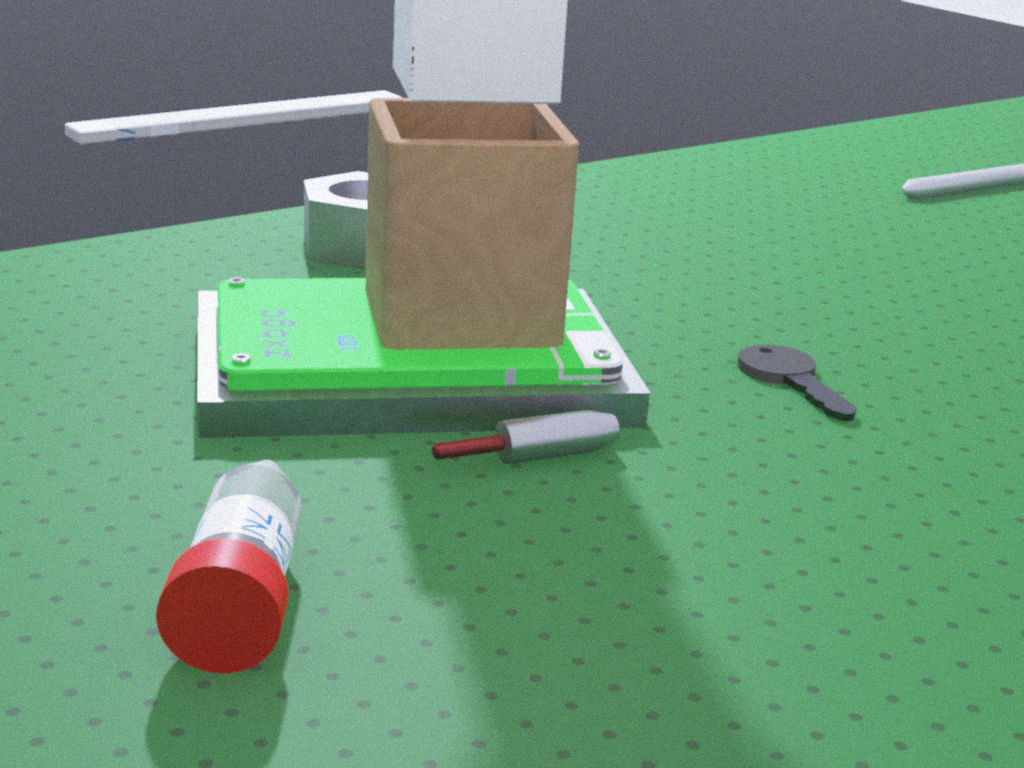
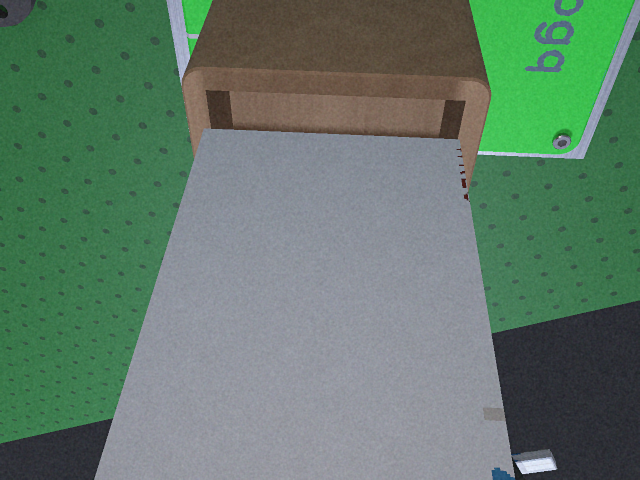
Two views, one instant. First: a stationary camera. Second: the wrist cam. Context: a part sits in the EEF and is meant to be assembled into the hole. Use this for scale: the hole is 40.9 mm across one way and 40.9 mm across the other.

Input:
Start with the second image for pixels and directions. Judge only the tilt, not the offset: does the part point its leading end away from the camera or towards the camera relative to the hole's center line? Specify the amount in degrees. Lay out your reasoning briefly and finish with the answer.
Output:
Leading end at (328, 222)
30 mm back along its center line: (318, 377)
If it were straight, that would be at (318, 377)
The difference has a component of 0.0 px away from the camera
At about 3.92 px/mm, that's 0.0 / 3.92 = 0.0 mm
Its back end leans asin(0.0 / 30) = 0° that way
So: 0 degrees

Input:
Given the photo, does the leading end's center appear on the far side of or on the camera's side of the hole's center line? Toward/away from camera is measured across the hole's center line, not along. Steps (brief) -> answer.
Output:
The second image: leading end at (328, 222), hole at (331, 192)
The first image: leading end at (473, 86), hole at (470, 119)
Let g be the gap along the axis, d the offset away from the second image's camera, and s the offset to the right in the second image
s ≈ -0.2 mm
In the second image it looks 5.0 mm out along the axis: 0.67 g + 0.75 d = 5.0
In the first image it looks 8.5 mm out along the axis: 0.97 g + 0.23 d - 0.03 s = 8.5
Solving: g = 9.1 mm, d = -1.5 mm
So: Camera's side

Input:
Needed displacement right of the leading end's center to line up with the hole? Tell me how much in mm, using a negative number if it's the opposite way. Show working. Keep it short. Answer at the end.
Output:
Leading end at (328, 222), hole at (331, 192)
Gap along the axis ≈ 9.0 mm
Pushed straight in, it lands at (330, 186)
Its miss has a component of 1.3 px left
Scale that way ≈ 5.56 px/mm
Offset = 1.3 / 5.56 = 0.2 mm
So: +0.2

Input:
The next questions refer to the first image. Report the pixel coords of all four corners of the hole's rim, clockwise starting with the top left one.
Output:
(383, 100), (532, 102), (563, 140), (401, 138)

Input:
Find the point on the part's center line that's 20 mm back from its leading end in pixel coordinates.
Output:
(477, 7)

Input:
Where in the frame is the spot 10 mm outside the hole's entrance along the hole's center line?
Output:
(472, 81)

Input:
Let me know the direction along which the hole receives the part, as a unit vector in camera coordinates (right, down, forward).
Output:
[-0.06, 0.92, 0.39]

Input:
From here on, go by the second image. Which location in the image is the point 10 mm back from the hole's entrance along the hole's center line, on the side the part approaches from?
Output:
(329, 232)

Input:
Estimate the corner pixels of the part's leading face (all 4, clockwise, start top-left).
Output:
(209, 129), (454, 140), (422, 295), (231, 285)

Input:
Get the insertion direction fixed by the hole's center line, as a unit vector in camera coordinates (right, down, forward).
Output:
[0.06, -0.72, 0.69]

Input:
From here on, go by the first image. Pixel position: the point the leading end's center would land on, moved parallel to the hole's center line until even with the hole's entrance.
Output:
(472, 121)

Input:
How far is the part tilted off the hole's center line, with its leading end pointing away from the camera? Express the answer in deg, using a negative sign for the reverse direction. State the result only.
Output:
0
